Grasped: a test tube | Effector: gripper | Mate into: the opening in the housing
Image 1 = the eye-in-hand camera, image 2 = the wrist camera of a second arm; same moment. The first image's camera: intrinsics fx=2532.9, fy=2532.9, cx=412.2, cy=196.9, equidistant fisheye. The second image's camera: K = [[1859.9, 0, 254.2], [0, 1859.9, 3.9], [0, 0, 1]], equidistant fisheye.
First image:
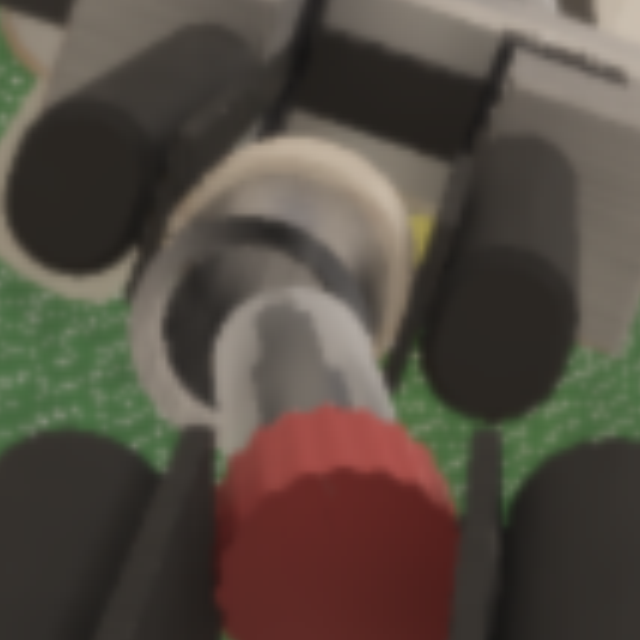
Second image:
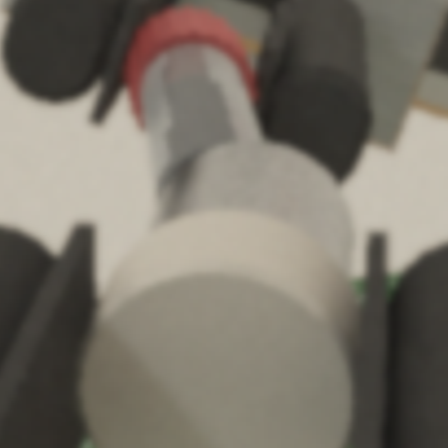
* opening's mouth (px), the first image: [248, 335]
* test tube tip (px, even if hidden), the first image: [291, 360]
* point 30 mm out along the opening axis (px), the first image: [191, 430]
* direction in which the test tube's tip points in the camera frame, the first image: [-0.11, -0.21, 0.97]
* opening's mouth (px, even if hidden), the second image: [253, 238]
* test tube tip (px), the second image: [218, 200]
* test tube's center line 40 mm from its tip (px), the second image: [190, 84]
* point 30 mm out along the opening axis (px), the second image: [276, 140]
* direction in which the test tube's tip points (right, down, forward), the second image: [0.10, 0.24, -0.97]
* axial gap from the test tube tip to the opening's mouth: 7.3 mm
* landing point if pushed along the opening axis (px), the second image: [210, 226]
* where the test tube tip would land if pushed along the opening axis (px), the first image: [301, 340]

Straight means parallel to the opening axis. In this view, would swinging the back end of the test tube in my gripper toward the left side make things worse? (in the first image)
No

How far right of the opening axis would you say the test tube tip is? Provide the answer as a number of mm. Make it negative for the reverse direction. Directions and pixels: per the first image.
4.2

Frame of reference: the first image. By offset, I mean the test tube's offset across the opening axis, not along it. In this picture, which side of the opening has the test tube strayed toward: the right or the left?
It has strayed toward the right.

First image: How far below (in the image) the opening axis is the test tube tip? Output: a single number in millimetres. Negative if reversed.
0.3

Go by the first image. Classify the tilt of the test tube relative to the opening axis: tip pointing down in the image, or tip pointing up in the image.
up
